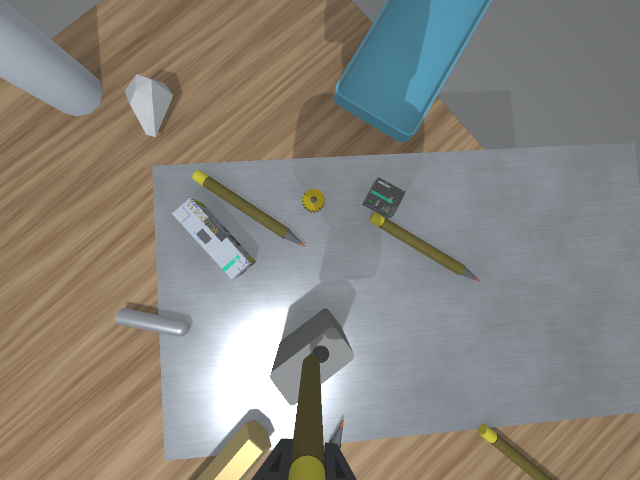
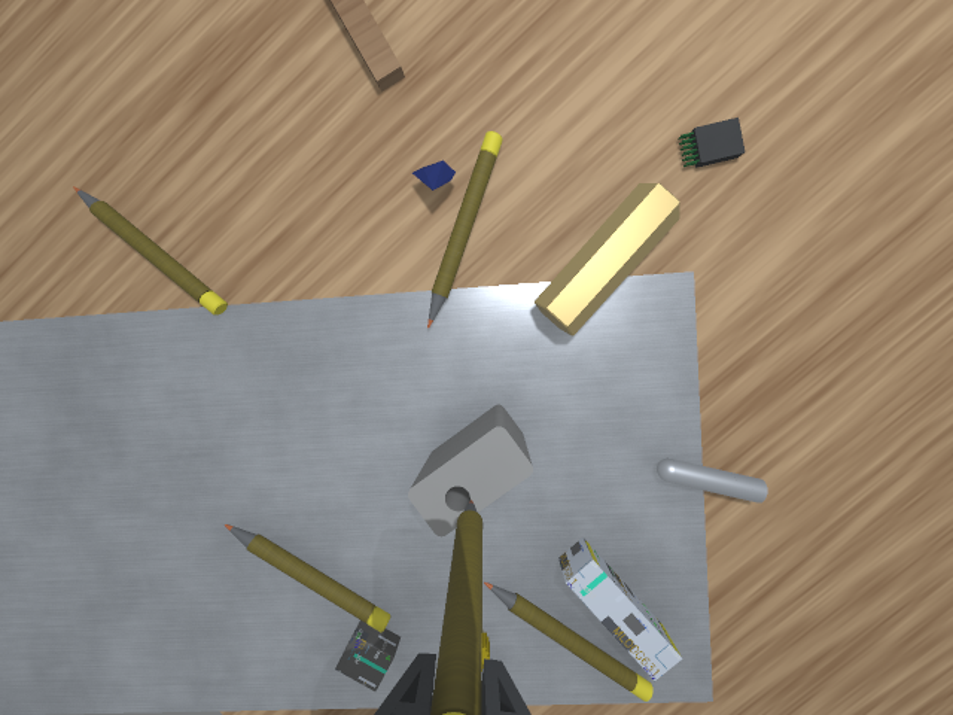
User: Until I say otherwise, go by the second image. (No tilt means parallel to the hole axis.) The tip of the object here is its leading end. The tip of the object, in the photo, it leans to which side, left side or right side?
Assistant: left

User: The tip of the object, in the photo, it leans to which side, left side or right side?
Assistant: left

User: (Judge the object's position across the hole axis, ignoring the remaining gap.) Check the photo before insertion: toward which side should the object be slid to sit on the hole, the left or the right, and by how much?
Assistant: The left, 7.1 mm

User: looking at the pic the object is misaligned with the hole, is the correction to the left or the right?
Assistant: to the left

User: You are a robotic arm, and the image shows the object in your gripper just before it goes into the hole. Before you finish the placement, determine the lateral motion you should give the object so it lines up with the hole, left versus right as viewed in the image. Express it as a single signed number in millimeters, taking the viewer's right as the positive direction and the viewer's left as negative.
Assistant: -7.1 mm

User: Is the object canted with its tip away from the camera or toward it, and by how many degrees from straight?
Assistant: Tip toward the camera, 1.9°
